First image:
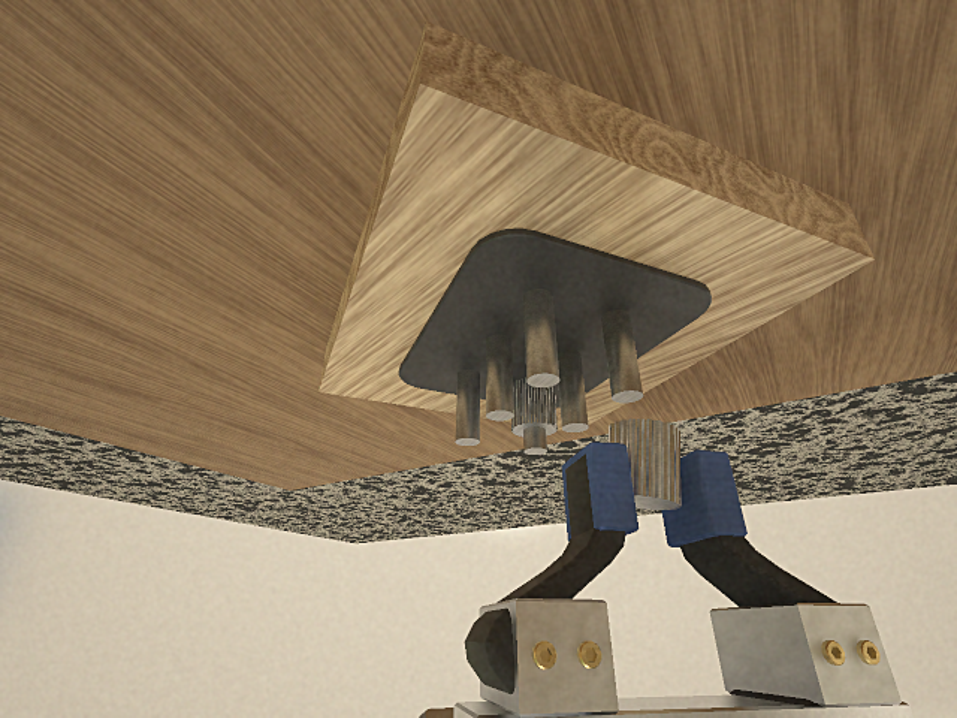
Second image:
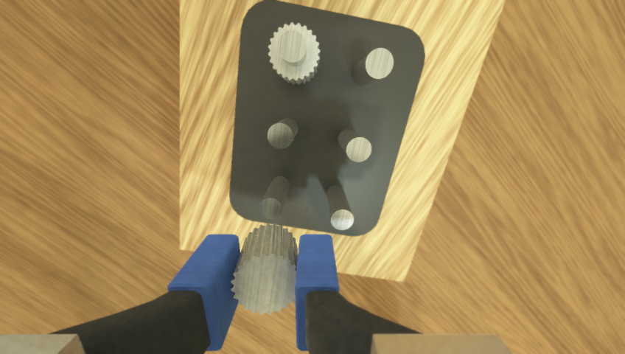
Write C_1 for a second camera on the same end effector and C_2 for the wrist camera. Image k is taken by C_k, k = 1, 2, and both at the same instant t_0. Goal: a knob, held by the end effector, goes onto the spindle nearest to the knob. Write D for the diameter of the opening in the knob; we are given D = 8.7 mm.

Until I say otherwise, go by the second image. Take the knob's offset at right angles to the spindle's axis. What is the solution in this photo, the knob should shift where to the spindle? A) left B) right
A

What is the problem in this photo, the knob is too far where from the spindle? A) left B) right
B

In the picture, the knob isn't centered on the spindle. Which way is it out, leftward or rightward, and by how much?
Rightward, 4 mm

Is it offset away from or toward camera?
Away

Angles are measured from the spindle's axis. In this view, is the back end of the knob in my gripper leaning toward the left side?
No

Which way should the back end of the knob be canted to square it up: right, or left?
It should be canted left.

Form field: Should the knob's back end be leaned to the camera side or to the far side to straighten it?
The back end should be leaned 8° to the far side.

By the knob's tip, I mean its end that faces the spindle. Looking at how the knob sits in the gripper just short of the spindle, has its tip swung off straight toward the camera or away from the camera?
Its tip has swung 8° away from the camera.

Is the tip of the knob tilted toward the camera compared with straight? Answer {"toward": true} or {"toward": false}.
{"toward": false}
